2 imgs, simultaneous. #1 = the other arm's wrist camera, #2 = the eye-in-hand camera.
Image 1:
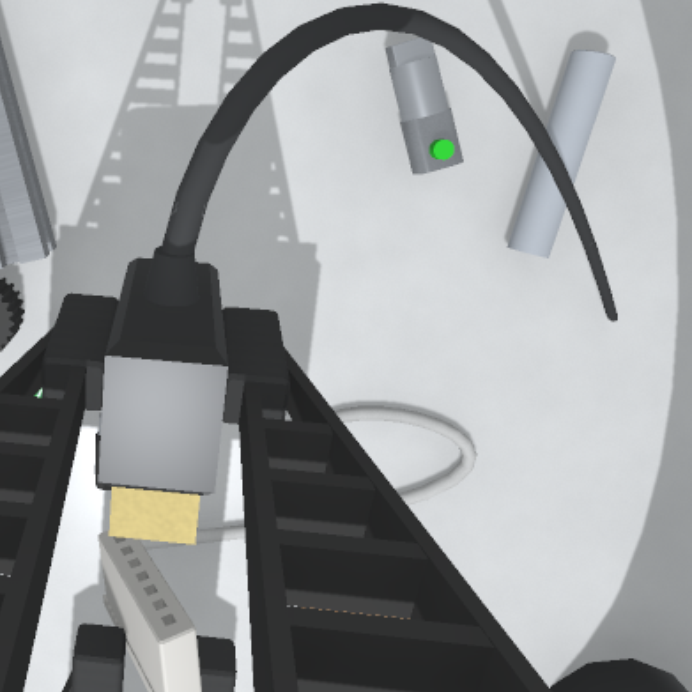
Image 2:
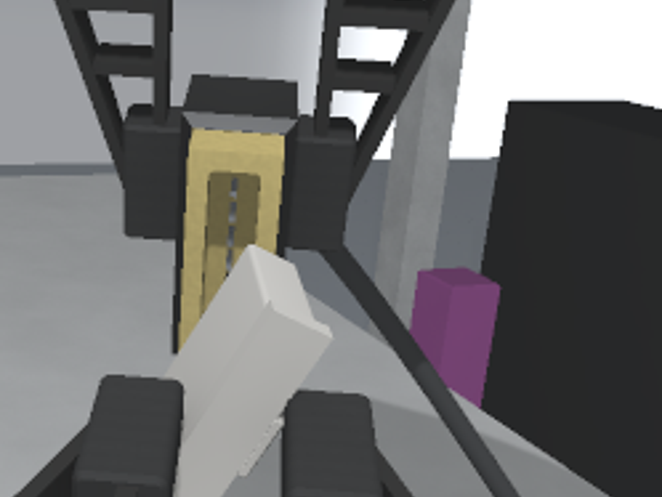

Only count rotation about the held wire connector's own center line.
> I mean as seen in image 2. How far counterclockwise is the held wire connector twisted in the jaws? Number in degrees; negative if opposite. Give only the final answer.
-27
